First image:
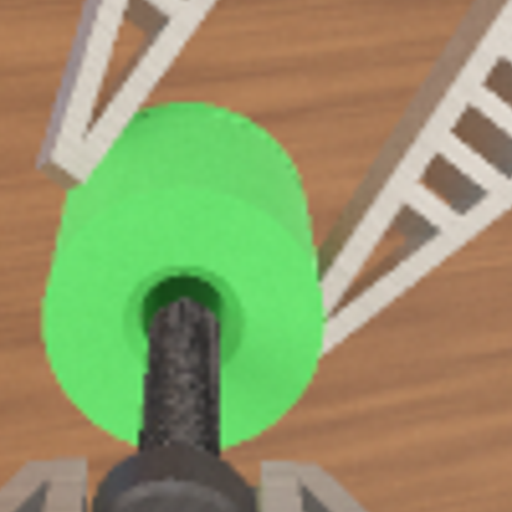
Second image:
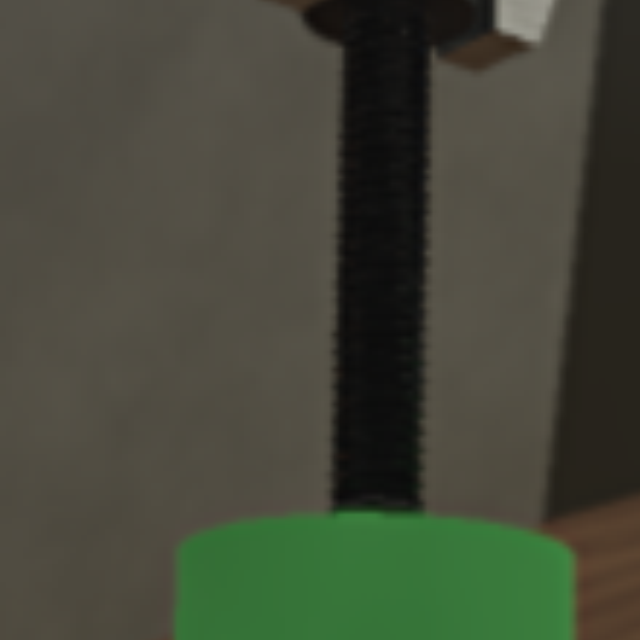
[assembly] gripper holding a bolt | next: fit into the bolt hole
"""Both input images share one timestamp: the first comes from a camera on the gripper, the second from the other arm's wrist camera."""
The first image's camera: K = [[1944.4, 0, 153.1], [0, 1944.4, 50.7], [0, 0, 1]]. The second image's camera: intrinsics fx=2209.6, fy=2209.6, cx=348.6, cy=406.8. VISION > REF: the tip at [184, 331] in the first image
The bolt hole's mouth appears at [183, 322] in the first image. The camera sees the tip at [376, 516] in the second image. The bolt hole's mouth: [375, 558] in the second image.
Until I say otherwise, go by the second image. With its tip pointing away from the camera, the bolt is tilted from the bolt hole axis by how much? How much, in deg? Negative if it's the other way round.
-1
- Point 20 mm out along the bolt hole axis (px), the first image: [181, 421]
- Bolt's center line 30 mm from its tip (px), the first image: [175, 499]
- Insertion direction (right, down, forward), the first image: [0.02, -0.23, 0.97]
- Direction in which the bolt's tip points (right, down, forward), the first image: [0.04, -0.24, 0.97]
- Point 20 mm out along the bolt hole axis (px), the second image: [380, 245]
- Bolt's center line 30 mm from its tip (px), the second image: [386, 63]
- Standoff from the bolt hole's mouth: 2.5 mm
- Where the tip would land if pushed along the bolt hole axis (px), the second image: [375, 557]
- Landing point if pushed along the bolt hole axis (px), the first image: [185, 320]
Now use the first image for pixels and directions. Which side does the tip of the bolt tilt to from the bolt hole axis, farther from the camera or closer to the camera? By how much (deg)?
Closer, 1 deg
